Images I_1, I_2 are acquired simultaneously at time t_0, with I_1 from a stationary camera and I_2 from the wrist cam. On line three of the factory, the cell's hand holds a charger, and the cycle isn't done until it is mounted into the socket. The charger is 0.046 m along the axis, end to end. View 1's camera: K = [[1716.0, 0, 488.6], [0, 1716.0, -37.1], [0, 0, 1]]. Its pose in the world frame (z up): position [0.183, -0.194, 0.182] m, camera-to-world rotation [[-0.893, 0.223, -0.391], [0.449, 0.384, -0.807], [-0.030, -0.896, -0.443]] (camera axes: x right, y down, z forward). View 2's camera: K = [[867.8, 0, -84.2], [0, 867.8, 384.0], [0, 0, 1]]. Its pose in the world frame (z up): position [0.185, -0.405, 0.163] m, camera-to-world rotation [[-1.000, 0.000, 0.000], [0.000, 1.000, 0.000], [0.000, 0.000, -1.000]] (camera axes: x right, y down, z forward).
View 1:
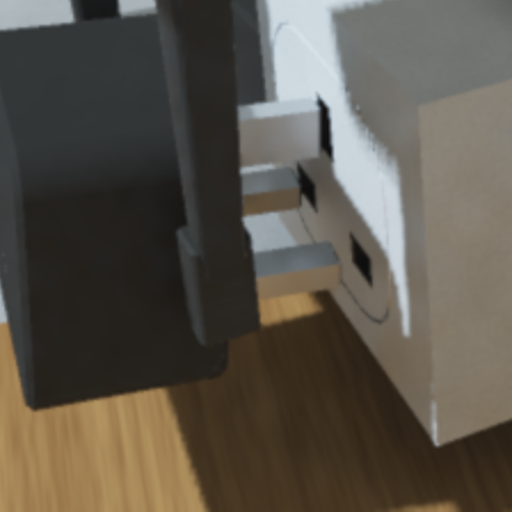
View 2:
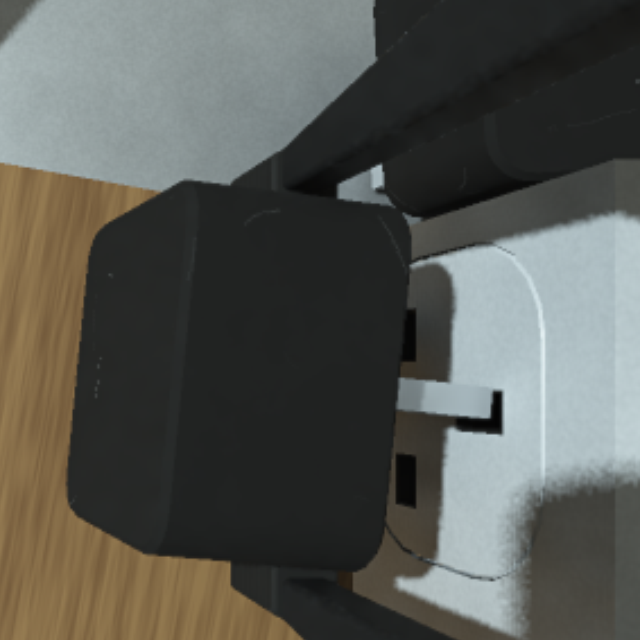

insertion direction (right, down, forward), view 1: [0.89, -0.22, 0.39]
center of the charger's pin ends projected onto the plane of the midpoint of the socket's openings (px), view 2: (442, 401)
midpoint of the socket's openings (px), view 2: (443, 409)
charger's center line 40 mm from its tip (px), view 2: (160, 372)
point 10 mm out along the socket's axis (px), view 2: (372, 409)
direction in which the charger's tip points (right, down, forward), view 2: [0.99, 0.10, 0.10]
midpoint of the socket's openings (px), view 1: (328, 170)
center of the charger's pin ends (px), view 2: (433, 401)
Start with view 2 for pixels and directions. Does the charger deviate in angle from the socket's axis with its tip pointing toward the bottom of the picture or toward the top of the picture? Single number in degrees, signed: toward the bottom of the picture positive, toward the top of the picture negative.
6
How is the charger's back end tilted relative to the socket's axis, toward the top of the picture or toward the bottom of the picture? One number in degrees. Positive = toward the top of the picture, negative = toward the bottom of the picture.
6
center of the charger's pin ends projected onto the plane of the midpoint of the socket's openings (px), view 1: (326, 167)
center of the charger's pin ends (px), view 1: (317, 170)
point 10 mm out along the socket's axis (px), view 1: (266, 188)
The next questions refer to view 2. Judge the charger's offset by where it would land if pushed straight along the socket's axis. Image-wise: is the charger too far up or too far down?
Too far up
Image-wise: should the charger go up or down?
Down
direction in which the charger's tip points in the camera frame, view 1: [0.93, -0.10, 0.35]
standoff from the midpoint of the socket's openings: 0.0014 m
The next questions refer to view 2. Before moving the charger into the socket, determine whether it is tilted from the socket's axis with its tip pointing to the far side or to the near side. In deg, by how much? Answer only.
far side, 6°
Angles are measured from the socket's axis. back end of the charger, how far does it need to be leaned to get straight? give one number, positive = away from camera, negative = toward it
+6°
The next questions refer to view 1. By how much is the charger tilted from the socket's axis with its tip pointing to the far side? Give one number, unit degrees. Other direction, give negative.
-2
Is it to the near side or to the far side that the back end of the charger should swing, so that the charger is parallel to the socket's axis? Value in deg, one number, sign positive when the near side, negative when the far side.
2
